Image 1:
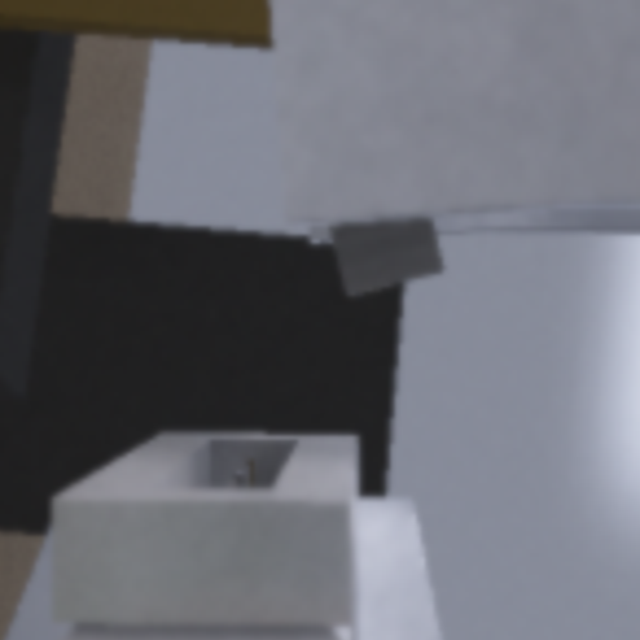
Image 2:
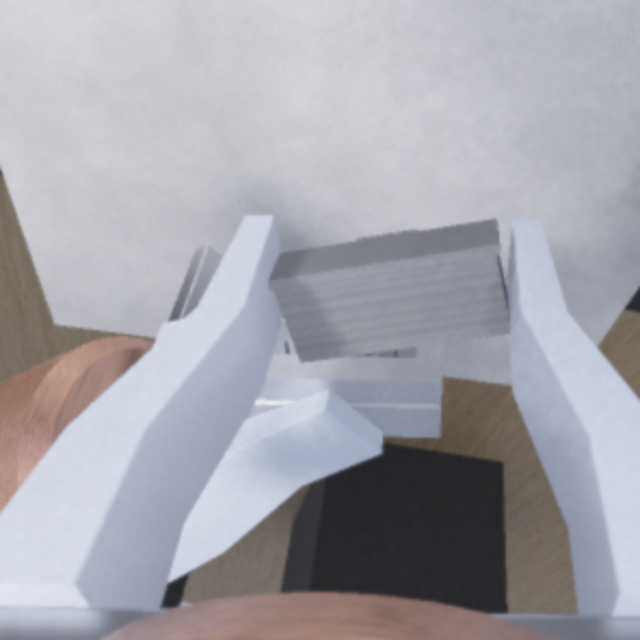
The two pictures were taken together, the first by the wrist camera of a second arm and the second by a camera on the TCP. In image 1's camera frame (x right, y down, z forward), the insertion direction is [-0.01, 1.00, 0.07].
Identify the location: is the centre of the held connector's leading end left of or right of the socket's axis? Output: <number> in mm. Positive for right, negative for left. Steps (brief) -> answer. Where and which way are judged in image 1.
Leading end at (385, 244), socket at (236, 460)
Gap along the axis ≈ 19.5 mm
Pushed straight in, it lands at (384, 441)
Its miss has a component of 146.7 px right
Scale that way ≈ 10.87 px/mm
Offset = 146.7 / 10.87 = 13.5 mm
=> 13.5
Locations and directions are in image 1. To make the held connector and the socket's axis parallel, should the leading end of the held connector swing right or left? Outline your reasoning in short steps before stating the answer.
Leading end at (385, 244)
10 mm back along its center line: (360, 144)
If it were straight, that would be at (386, 141)
The difference has a component of 27.1 px left
At about 10.38 px/mm, that's 27.1 / 10.38 = 2.6 mm
Its back end leans asin(2.6 / 10) = 15° that way, so its leading end points right
=> left
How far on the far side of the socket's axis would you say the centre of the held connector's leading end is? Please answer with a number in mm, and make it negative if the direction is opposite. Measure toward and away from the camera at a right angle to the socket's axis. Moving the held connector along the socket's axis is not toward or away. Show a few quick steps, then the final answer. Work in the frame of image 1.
Image 1: leading end at (385, 244), socket at (236, 460)
Image 2: leading end at (406, 334), socket at (326, 338)
Let g be the gap along the axis, d the offset away from image 1's camera, and s the offset to the right in image 1
s ≈ 13.5 mm
In image 1 it looks 21.2 mm out along the axis: 0.99 g + 0.11 d - 0.01 s = 21.2
In image 2 it looks 14.5 mm across the axis (right is positive): 0.98 d - 0.22 s = 14.5
Solving: g = 19.6 mm, d = 17.8 mm
=> 17.8
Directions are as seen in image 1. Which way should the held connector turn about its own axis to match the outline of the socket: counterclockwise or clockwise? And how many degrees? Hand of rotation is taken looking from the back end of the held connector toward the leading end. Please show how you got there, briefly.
Across its leading end, its midline runs from (343, 254) to (428, 233)
Matched to the socket, that would run from (343, 254) to (428, 233)
So it's rolled about 0°
=> 0°
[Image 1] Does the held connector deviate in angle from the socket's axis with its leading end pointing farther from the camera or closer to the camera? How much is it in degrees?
farther, 13°
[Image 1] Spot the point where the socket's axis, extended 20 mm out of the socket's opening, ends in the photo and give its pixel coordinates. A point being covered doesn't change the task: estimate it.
(236, 226)
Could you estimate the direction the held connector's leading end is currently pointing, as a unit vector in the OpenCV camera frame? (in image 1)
[0.25, 0.92, 0.29]
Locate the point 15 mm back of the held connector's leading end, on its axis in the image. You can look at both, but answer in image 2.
(387, 267)
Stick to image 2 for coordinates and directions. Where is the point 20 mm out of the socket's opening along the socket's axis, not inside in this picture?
(317, 277)
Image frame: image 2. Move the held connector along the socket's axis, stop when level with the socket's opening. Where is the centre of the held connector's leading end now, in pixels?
(407, 393)
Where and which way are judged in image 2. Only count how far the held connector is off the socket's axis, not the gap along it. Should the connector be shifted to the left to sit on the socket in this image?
Yes
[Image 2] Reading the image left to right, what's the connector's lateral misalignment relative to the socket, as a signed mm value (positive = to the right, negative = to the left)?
+15.9 mm
